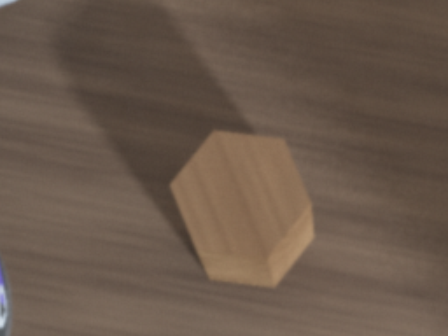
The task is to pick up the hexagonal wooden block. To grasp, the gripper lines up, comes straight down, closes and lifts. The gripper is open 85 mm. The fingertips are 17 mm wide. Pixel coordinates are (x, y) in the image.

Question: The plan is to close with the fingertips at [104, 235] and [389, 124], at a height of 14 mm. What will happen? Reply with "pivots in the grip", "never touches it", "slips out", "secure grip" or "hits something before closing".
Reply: secure grip
